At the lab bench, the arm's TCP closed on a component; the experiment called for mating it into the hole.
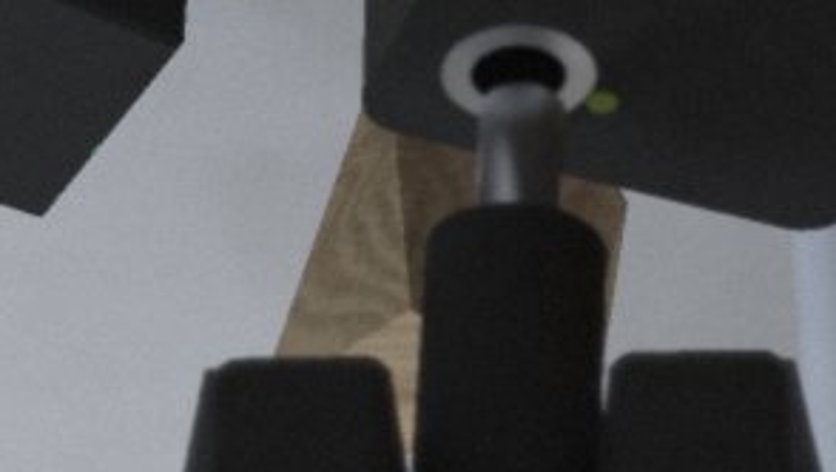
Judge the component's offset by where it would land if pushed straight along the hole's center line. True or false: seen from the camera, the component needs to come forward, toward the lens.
True

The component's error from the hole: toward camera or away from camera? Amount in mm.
Away from camera, 2.1 mm.

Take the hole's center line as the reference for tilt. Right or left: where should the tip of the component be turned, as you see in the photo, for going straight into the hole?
left

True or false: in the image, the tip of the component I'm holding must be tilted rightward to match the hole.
False

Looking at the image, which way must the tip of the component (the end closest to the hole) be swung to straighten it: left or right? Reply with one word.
left
